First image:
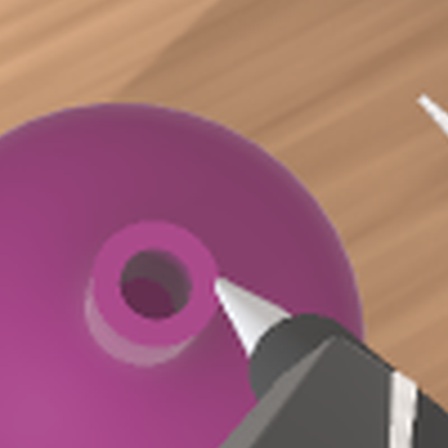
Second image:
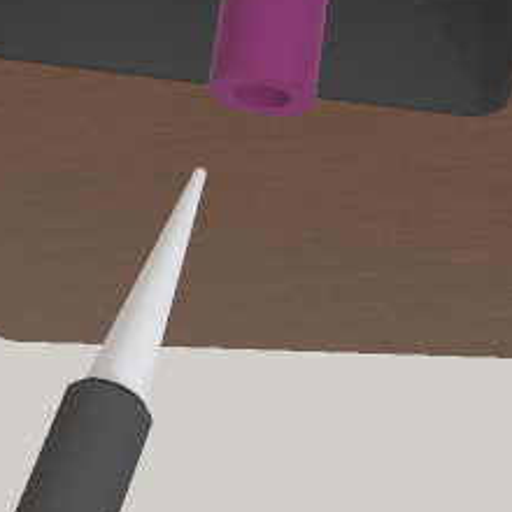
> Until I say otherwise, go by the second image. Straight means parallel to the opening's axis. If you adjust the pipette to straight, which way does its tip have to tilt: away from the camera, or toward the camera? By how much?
Toward the camera, 17.4 degrees

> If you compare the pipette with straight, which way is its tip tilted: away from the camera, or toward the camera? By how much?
Away from the camera, 17.4 degrees

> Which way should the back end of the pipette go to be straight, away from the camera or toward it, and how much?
Away from the camera, 17.4 degrees.

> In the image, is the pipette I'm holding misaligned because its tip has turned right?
Yes

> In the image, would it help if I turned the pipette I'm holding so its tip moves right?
No

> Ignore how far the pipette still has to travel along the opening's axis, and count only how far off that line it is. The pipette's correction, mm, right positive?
5.6 mm
